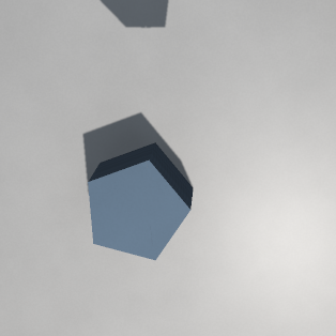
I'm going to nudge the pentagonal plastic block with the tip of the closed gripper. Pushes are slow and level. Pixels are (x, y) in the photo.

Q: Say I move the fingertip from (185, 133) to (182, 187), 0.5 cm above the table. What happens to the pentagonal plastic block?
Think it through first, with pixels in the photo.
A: In the photo, it goes mostly down.
The center of mass is at (139, 200). Projected to the push's height, it's at (141, 193).
The push's line passes right of the center of mass.
Pushing down, right of the center of mass, turns it clockwise.
Answer: It slides, and turns clockwise by about 20° (seen from above).
